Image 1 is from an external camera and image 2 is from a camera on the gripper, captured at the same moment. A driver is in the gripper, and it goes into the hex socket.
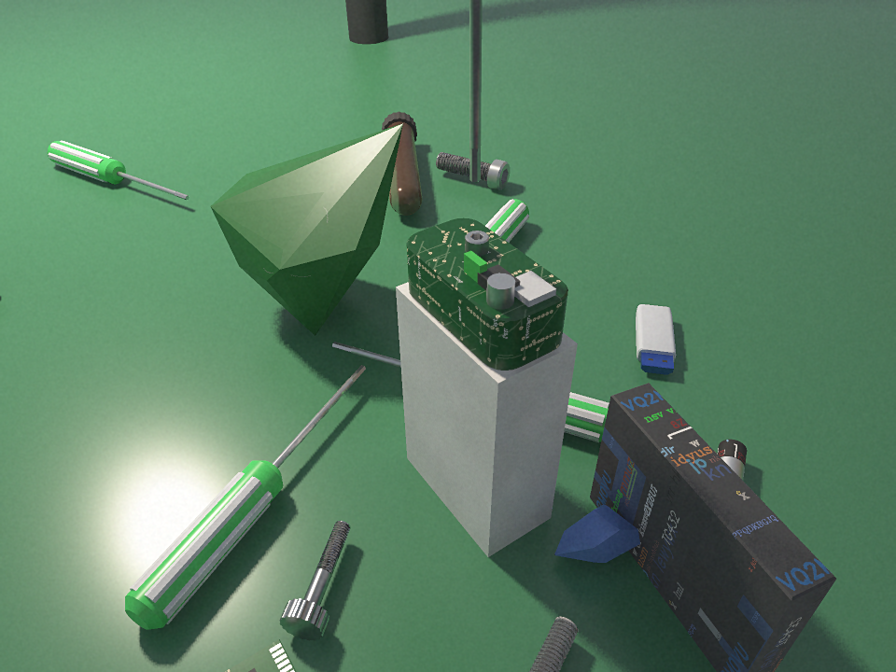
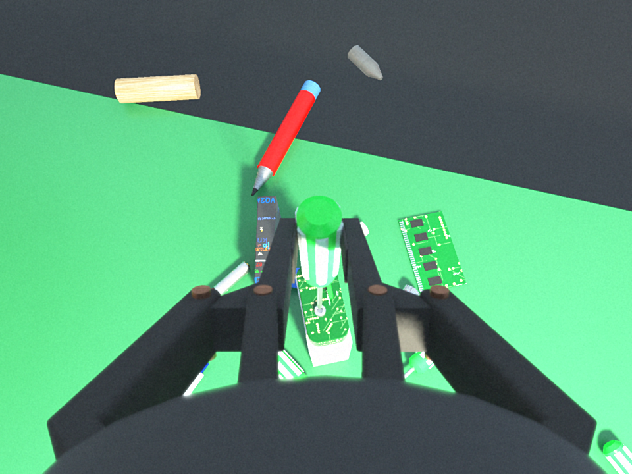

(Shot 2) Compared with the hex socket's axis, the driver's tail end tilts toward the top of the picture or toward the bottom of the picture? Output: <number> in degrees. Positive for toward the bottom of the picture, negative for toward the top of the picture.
0

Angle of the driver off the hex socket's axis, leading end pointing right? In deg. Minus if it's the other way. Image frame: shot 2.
-1

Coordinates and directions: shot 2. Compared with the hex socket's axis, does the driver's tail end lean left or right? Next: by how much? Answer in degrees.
1° right

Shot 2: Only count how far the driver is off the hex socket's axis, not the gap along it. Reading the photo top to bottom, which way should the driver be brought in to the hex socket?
Toward the top

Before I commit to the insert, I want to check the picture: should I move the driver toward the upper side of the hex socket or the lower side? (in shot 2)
Move it toward the upper side in the picture.

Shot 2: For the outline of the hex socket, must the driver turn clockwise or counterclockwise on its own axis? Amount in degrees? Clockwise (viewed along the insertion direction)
Unclear from this view: probably between 14° clockwise and 21° counterclockwise. I'd look again from closer, or from another side.
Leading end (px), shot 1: (475, 180)
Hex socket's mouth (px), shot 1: (477, 236)
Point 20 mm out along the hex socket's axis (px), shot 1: (478, 173)
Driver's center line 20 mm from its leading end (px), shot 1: (475, 110)
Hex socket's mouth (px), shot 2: (319, 310)
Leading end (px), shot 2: (319, 306)
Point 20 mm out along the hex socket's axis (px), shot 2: (319, 302)
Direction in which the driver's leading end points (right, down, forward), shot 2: [0.01, 0.38, 0.92]
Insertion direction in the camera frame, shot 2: [0.03, 0.38, 0.93]
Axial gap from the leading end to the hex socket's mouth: 17.2 mm
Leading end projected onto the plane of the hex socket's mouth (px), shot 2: (320, 312)
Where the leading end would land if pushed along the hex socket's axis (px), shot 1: (473, 233)
